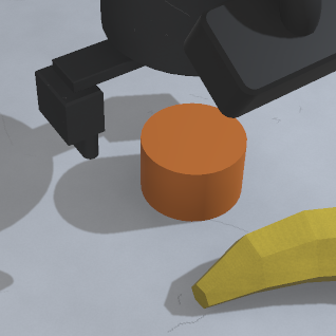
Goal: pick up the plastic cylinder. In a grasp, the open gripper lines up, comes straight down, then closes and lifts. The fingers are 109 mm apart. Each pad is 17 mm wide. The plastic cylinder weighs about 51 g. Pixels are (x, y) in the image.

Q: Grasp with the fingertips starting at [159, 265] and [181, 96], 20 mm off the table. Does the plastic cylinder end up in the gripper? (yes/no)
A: yes
